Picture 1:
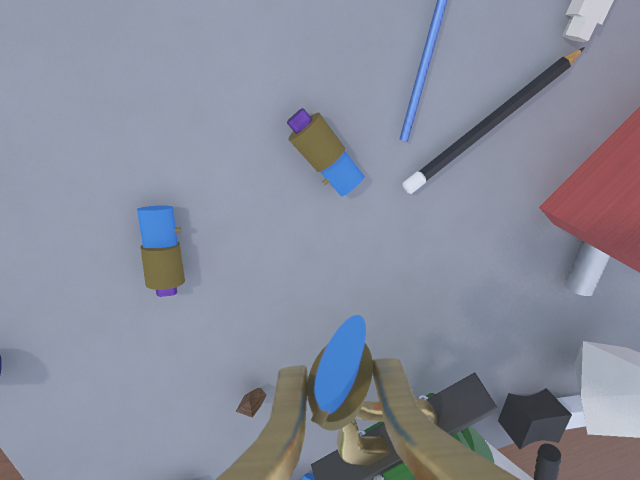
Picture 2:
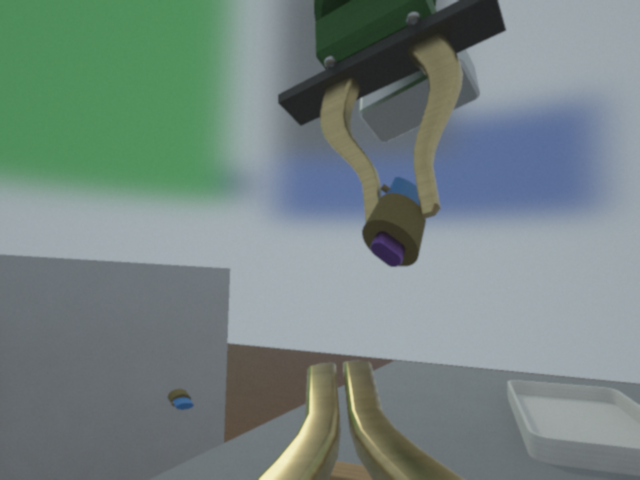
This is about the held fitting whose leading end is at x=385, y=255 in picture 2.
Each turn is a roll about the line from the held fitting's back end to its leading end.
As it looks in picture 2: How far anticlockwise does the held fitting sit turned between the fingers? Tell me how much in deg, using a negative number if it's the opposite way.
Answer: 30
